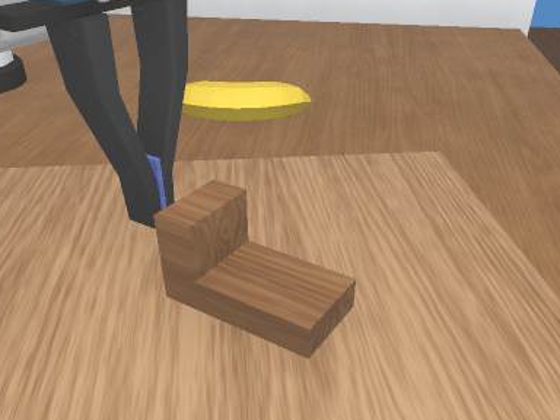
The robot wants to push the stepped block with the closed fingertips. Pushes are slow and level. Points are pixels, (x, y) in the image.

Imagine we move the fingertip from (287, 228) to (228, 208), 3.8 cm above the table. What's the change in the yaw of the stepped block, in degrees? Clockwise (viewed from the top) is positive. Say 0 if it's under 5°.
-7
